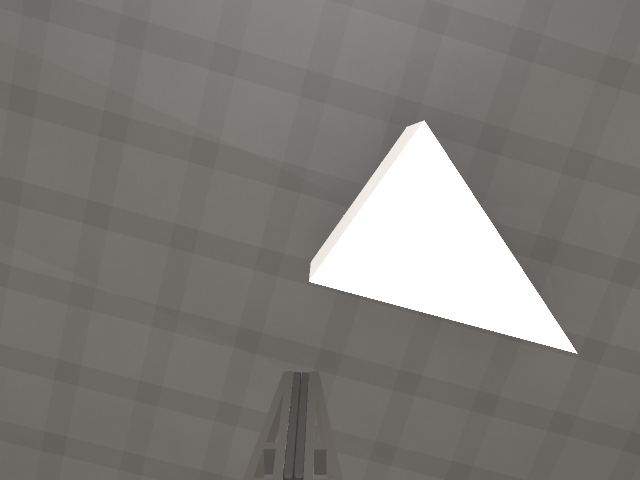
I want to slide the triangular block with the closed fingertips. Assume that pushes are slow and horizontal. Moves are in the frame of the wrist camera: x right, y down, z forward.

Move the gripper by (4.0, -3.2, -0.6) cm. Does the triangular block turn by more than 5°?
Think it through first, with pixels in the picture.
The push goes from (301, 380) to (447, 273).
In the picture, it goes mostly right.
The center of mass is at (428, 247). Projected to the push's height, it's at (432, 250).
The push's line passes below the center of mass.
Pushing right, below the center of mass, turns it counterclockwise.
Answer: Yes

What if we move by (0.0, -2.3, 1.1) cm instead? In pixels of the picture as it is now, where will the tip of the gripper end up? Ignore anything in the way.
(302, 297)
